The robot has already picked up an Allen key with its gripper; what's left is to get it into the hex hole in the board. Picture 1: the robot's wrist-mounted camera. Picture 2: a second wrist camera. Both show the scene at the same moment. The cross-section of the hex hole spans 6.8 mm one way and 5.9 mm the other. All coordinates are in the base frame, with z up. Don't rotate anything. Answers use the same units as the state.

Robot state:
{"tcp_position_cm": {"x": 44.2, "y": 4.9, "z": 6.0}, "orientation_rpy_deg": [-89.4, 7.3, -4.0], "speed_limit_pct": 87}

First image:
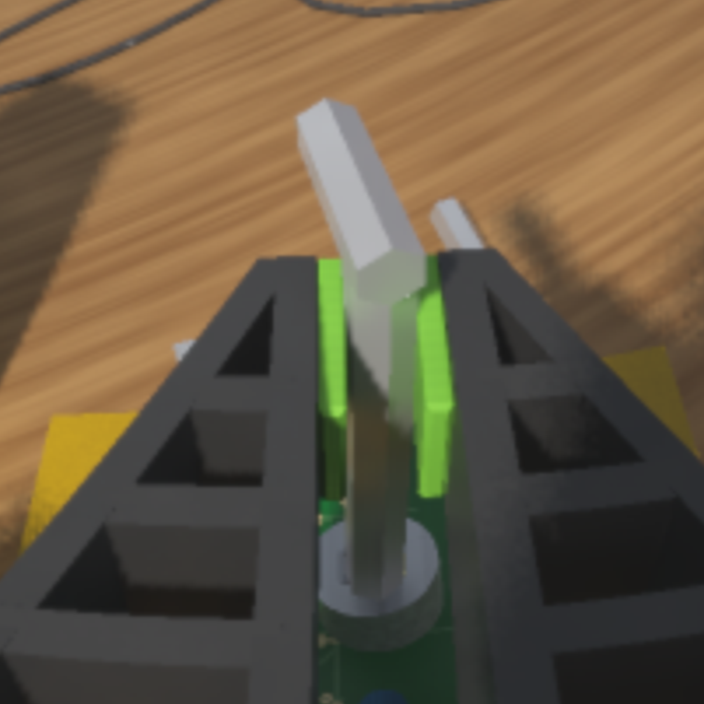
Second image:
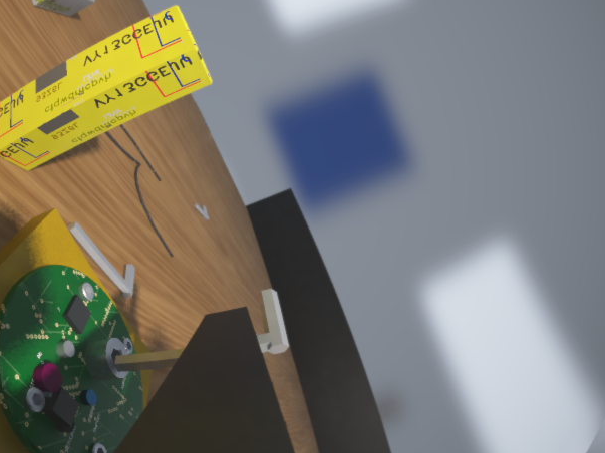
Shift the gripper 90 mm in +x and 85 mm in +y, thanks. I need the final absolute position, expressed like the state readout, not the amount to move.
{"x": 53.2, "y": 13.4, "z": 6.0}
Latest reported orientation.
[-89.4, 7.3, -4.0]
